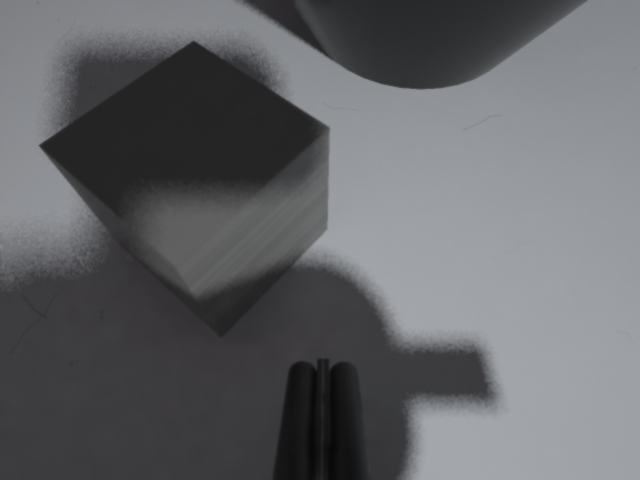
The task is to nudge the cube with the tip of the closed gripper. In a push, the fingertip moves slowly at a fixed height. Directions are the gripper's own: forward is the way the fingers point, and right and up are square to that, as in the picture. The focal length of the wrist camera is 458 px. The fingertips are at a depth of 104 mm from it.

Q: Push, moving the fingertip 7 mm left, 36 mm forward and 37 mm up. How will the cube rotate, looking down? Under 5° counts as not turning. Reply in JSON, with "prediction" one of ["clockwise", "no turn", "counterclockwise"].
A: {"prediction": "counterclockwise"}

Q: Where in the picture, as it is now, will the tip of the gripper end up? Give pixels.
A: (298, 190)

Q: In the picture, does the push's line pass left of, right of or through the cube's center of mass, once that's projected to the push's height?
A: Right of it

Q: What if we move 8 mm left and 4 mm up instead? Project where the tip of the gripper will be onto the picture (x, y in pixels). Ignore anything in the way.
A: (286, 360)

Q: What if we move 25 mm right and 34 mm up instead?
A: (442, 232)

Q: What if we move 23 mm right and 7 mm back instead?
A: (429, 397)
